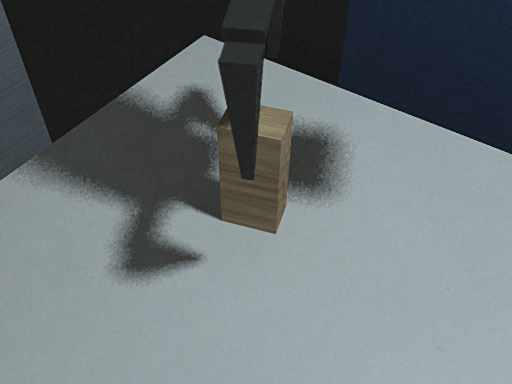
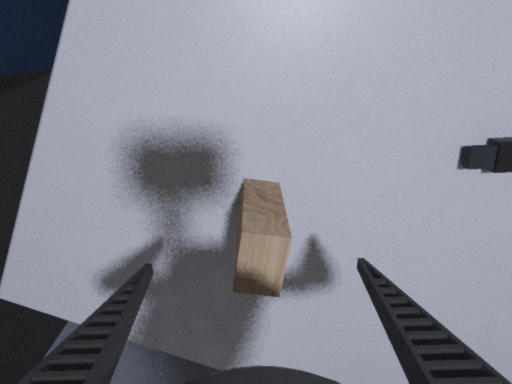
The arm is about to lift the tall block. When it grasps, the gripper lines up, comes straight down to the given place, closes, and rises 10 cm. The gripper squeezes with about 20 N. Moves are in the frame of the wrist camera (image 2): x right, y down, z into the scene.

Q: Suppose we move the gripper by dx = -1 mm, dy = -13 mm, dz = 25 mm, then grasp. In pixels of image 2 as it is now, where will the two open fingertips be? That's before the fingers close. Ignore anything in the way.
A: (163, 236) and (341, 231)

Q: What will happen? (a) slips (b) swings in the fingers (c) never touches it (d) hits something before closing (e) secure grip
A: e

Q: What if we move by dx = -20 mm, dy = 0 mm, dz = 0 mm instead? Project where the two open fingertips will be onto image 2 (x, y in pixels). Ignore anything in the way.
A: (112, 268) and (316, 263)

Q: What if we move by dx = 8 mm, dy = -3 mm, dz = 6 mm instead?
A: (172, 259) and (369, 254)

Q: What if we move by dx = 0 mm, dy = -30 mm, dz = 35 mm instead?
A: (170, 204) and (340, 200)

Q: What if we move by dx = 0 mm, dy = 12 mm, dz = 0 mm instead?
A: (152, 293) and (357, 288)

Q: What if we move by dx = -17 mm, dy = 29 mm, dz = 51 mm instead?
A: (150, 296) and (308, 292)

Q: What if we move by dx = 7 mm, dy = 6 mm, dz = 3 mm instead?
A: (168, 278) and (368, 273)

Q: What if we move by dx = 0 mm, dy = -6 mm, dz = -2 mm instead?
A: (152, 257) and (358, 252)

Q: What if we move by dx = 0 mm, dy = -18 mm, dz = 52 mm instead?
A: (176, 222) and (333, 218)
